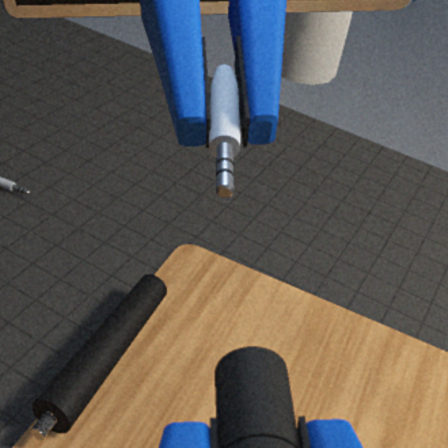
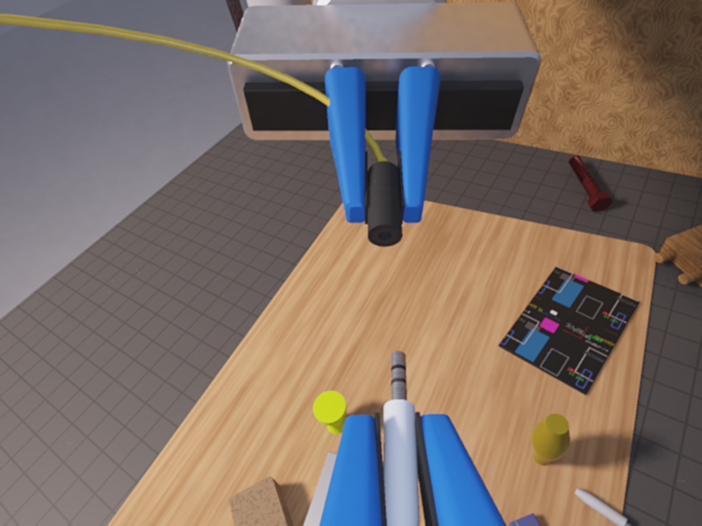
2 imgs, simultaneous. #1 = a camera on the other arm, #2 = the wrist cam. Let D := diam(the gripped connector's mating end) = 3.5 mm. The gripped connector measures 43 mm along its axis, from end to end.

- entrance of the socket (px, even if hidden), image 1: (250, 373)
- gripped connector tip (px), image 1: (224, 192)
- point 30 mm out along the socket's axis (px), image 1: (238, 250)
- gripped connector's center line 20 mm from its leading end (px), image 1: (224, 130)
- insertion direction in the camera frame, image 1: [0.01, 0.50, -0.86]
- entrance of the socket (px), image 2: (385, 236)
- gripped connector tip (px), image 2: (398, 353)
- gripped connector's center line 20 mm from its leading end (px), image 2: (399, 434)
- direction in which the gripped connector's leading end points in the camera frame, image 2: [0.06, -0.68, 0.73]
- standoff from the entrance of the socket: 41.0 mm
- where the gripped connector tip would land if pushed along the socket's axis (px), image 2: (392, 224)
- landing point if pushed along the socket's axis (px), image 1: (237, 345)
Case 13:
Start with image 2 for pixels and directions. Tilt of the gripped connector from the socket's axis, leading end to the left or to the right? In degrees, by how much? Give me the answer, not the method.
right, 1°
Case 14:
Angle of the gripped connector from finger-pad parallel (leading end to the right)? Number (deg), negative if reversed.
4
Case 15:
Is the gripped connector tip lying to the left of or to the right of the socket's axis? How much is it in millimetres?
right, 2.5 mm
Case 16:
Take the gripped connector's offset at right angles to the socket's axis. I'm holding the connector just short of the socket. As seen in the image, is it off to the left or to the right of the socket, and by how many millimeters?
To the right, 2.5 mm
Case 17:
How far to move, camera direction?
5.4 mm away from the camera.
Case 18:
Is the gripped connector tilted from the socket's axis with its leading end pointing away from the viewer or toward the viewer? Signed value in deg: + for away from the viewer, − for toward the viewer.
11
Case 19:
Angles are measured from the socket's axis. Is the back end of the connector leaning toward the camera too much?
Yes
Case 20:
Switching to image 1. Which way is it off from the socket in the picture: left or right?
Left
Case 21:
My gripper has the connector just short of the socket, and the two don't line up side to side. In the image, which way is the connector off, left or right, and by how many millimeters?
Left, 1.6 mm
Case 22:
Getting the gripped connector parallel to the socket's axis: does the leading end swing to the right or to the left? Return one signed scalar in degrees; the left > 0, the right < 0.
-3
